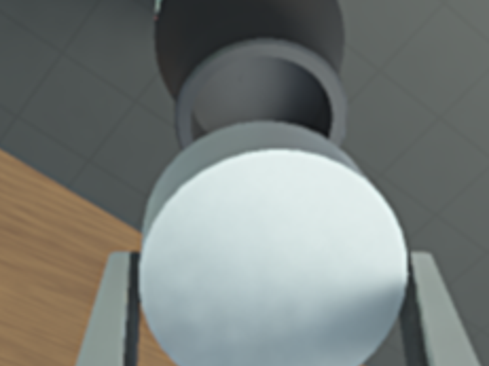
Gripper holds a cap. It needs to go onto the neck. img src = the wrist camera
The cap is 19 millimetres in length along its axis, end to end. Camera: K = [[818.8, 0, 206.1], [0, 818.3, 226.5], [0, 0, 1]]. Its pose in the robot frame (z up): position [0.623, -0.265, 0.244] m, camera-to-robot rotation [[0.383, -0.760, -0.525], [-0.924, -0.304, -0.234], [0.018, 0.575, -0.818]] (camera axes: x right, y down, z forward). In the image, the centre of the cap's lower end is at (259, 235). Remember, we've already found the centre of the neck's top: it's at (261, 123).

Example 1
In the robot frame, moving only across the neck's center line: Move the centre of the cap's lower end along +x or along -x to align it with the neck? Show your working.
Move right ≈ 3.0 mm, along [0.52, -0.85, 0.00]
Move farther from the camera ≈ -0.9 mm, along [-0.85, -0.52, 0.00]
x: 3.0 × 0.52 + -0.9 × -0.85 = 2.3 mm
=> +x

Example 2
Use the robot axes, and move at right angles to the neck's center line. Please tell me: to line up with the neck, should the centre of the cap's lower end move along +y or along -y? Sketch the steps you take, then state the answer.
Move right ≈ 3.0 mm, along [0.52, -0.85, 0.00]
Move farther from the camera ≈ -0.9 mm, along [-0.85, -0.52, 0.00]
y: 3.0 × -0.85 + -0.9 × -0.52 = -2.1 mm
=> -y

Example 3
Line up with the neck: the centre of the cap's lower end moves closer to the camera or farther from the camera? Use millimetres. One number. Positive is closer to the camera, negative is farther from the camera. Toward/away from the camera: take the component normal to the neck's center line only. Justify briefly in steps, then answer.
Leading end at (259, 235), neck at (261, 123)
Gap along the axis ≈ 35.9 mm
Pushed straight on, it lands at (246, 129)
Its miss has a component of 4.1 px farther from the camera
Scale that way ≈ 4.51 px/mm
Offset = 4.1 / 4.51 = 0.9 mm
=> 0.9

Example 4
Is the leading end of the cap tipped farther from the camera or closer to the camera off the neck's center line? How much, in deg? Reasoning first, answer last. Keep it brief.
If it were straight, the cap would be seen about 36° from end-on
It's seen about 21° from end-on
Its tail end leans 36 - 21 = 15° closer to the camera, so its leading end points farther from the camera
=> Farther, 15 degrees

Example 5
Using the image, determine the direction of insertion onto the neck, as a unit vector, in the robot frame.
[0.00, 0.00, -1.00]

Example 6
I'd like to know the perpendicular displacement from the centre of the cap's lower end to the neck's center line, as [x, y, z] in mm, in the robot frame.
[2.4, -2.1, 0.0]

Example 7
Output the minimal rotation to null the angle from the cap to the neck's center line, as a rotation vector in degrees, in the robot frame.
[5, -15, 0]

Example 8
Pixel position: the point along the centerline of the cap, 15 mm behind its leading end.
(270, 271)

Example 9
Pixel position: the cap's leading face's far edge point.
(276, 338)

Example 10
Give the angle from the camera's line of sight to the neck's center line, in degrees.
28 degrees

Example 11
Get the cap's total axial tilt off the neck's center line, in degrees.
16 degrees
